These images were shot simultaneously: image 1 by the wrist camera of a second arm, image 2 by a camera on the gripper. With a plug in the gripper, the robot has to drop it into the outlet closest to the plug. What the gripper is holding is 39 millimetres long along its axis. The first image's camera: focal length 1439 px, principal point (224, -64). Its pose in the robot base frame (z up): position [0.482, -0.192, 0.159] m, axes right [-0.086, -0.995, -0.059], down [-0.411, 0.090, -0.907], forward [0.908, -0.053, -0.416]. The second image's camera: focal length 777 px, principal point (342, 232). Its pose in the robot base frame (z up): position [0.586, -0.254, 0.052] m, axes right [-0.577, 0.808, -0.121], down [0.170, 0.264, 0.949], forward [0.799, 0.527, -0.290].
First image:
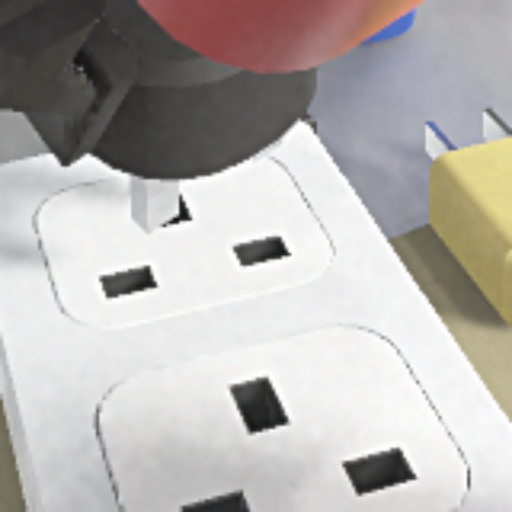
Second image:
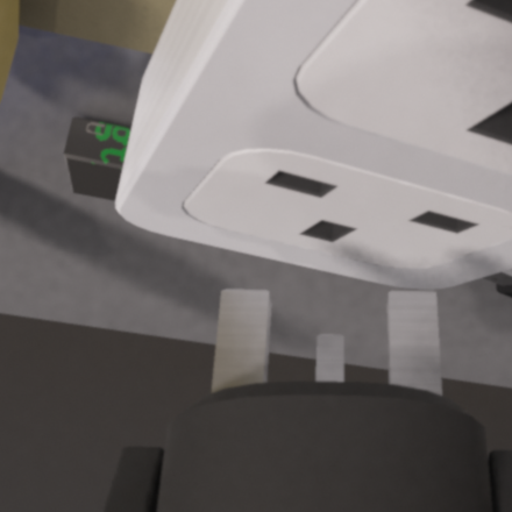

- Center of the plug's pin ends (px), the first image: (170, 148)
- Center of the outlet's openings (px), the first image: (179, 232)
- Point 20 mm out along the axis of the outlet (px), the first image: (170, 129)
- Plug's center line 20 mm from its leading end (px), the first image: (168, 58)
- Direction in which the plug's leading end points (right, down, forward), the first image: [-0.01, 0.78, 0.63]
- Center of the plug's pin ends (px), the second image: (330, 323)
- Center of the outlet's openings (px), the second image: (346, 220)
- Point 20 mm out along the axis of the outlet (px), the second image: (330, 354)
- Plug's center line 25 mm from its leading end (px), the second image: (326, 503)
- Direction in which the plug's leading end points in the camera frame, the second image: [0.01, -0.86, 0.50]
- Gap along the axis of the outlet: 15.4 mm
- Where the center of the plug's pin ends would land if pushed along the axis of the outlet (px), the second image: (343, 222)
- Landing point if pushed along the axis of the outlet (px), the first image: (177, 227)
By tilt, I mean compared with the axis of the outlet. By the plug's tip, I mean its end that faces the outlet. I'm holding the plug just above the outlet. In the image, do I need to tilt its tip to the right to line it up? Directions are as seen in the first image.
Yes
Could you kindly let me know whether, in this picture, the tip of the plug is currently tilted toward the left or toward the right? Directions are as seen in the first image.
The tip is tilted toward the left.
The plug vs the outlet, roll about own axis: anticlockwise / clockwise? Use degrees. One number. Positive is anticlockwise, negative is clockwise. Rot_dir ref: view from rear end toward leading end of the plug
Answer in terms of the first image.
+25
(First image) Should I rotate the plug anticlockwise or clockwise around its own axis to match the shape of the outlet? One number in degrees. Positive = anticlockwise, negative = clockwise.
-25
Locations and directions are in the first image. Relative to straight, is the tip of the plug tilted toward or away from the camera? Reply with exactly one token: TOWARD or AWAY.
AWAY
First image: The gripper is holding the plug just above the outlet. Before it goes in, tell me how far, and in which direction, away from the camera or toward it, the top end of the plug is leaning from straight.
14 degrees, toward the camera
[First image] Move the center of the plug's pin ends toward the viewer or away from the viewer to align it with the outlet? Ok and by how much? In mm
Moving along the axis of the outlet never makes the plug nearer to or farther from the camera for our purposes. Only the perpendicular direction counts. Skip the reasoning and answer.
Toward, 1.4 mm
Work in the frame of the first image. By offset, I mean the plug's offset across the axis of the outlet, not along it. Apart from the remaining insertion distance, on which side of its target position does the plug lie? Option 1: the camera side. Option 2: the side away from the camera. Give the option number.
2
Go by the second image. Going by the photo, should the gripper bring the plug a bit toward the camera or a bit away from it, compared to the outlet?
A bit toward the camera, 1.3 mm.
